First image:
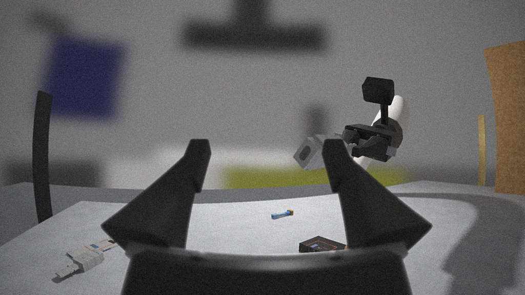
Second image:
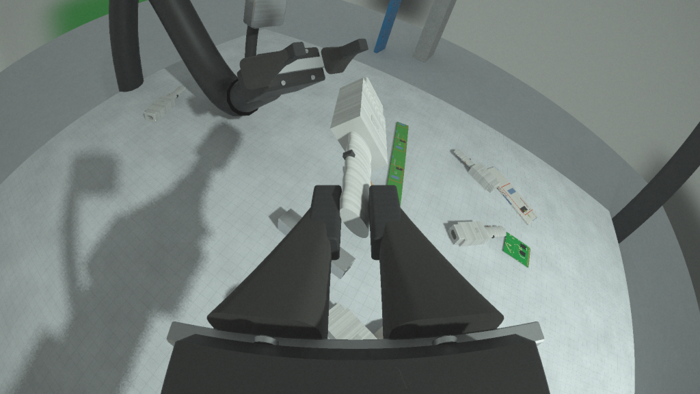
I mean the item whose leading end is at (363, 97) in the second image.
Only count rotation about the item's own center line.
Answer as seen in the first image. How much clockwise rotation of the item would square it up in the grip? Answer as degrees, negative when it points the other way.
-27.3

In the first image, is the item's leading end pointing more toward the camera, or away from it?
Toward

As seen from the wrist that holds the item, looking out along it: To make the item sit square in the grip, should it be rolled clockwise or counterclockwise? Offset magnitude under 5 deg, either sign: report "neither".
Clockwise

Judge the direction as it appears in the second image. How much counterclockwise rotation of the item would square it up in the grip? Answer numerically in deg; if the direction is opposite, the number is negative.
-27.3
